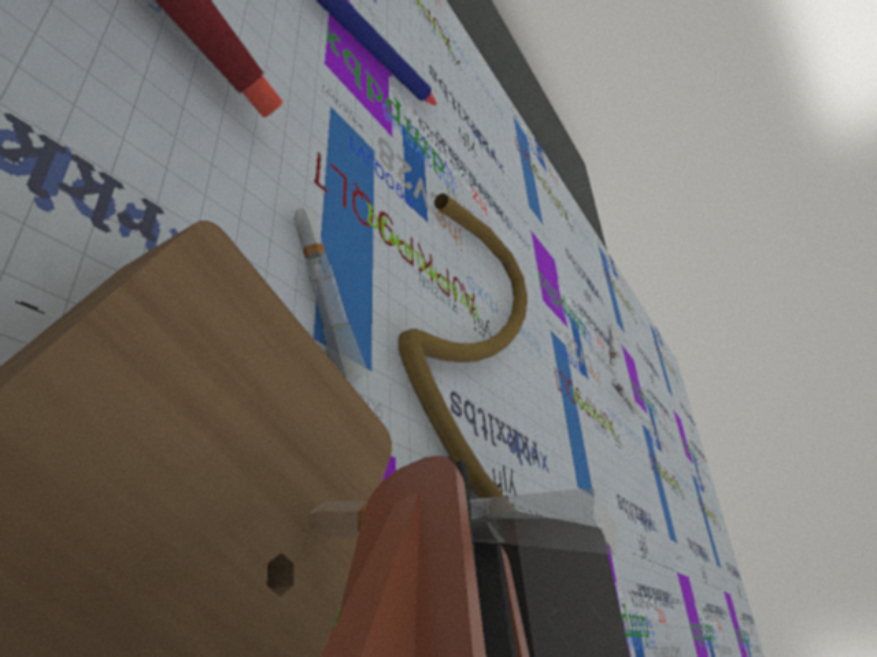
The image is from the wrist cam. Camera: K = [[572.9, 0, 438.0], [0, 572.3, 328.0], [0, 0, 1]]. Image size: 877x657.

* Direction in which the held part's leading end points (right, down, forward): [-0.87, 0.15, 0.47]
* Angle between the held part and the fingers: 66.6°
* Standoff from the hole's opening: 2.0 mm
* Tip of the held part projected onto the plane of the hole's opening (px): [304, 521]
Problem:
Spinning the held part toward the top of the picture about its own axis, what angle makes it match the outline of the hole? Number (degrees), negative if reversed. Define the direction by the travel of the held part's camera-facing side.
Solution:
+8.5
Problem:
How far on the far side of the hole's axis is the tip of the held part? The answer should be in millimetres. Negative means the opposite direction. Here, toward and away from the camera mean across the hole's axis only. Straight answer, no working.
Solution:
+5.5
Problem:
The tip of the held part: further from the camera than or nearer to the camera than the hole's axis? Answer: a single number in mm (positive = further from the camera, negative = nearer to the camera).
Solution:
+5.5
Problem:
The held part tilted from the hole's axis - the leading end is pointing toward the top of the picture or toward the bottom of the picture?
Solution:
Up
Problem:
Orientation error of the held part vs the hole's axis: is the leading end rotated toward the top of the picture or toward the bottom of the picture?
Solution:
Up
